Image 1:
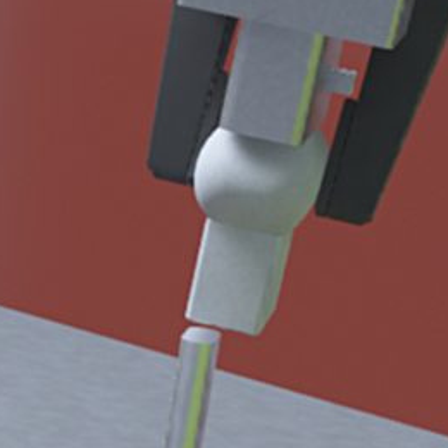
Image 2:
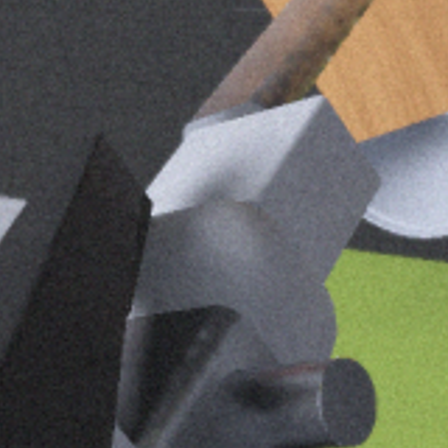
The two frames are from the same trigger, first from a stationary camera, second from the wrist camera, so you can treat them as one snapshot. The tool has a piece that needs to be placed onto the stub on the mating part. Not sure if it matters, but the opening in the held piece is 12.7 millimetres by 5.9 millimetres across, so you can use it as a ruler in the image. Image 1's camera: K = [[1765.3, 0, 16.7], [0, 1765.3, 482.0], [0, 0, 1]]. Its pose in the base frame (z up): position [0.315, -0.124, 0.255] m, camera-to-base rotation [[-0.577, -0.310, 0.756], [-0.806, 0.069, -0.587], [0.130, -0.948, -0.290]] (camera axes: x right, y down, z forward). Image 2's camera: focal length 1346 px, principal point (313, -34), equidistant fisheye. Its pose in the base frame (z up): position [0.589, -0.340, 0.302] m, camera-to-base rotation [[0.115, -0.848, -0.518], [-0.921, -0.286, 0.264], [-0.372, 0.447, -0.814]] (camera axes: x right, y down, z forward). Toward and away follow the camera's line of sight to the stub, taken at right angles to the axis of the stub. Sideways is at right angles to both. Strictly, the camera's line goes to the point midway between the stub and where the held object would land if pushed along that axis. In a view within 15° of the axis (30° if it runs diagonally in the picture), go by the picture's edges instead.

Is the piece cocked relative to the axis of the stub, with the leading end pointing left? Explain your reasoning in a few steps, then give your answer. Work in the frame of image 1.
Leading end at (231, 314)
30 mm back along its center line: (275, 118)
If it were straight, that would be at (264, 114)
The difference has a component of 10.8 px right
At about 6.88 px/mm, that's 10.8 / 6.88 = 1.6 mm
Its tail end leans asin(1.6 / 30) = 3° that way, so its leading end points left
Answer: Yes
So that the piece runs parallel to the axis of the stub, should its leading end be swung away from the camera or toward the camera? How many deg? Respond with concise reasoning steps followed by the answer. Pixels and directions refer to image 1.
If it were straight, the piece would be seen about 80° from end-on
It's seen about 75° from end-on
Its tail end leans 80 - 75 = 5° toward the camera, so its leading end points away from the camera
Answer: 5° toward
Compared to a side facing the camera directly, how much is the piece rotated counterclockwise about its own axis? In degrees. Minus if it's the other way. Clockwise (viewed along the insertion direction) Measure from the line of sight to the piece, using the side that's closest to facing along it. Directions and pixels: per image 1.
-6
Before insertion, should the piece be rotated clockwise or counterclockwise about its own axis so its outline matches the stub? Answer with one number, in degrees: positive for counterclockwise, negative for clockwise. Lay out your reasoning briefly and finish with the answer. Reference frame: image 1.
Across its leading end, its midline runs from (195, 305) to (266, 323)
Matched to the stub, that would run from (195, 306) to (266, 322)
So it's rolled about 2° clockwise
Answer: 2
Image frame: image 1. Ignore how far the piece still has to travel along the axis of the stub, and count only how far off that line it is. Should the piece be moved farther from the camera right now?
No
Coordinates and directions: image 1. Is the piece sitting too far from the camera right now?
Yes
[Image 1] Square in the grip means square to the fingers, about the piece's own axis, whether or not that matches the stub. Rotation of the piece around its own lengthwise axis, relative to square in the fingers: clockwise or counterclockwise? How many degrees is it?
1° counterclockwise
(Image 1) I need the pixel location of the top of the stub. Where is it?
(201, 335)
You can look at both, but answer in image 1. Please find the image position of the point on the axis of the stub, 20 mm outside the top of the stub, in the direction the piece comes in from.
(223, 202)
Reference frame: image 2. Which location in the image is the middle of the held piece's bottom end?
(284, 156)
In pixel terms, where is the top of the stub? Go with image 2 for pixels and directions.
(229, 132)
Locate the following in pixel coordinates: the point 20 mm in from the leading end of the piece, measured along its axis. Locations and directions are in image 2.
(189, 297)
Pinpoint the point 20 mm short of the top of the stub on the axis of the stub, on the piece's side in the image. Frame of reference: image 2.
(136, 252)
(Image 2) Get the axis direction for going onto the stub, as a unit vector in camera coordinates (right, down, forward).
[0.37, -0.45, 0.81]
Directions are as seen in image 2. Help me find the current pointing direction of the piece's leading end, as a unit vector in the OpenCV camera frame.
[0.40, -0.52, 0.76]
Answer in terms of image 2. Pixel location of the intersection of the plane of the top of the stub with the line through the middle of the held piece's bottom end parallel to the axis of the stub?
(294, 141)
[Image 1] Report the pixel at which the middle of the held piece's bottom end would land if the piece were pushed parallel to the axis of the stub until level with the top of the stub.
(228, 331)
